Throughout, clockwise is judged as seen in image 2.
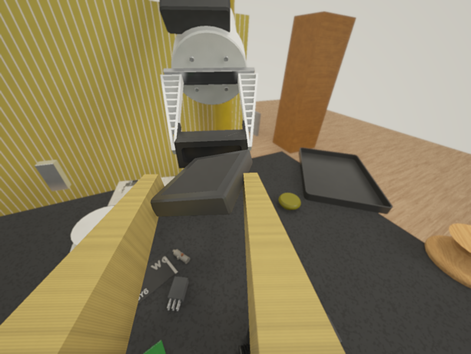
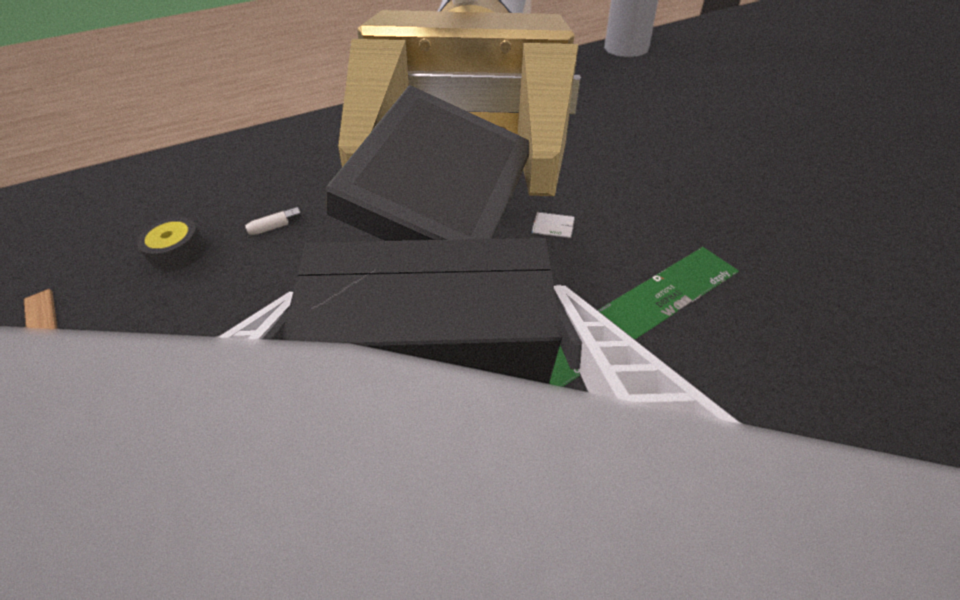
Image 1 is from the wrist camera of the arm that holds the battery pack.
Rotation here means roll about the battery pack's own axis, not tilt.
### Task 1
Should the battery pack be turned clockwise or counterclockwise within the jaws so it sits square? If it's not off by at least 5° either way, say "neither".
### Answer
counterclockwise
